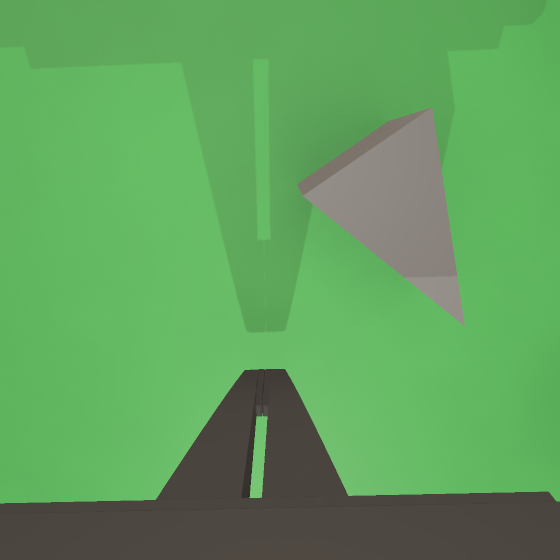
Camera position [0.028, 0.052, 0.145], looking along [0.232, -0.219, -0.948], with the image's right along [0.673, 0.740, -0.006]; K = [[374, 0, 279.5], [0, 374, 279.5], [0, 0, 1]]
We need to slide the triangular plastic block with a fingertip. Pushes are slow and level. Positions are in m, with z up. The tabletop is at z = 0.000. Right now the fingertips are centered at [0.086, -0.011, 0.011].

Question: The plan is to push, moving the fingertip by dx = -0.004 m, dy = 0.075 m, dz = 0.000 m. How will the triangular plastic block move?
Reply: It slides, and turns counterclockwise by about 30° (seen from above).

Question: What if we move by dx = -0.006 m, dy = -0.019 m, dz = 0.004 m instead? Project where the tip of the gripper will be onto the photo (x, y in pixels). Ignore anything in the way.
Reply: [221, 394]

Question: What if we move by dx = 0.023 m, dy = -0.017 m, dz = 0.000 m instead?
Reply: [272, 430]
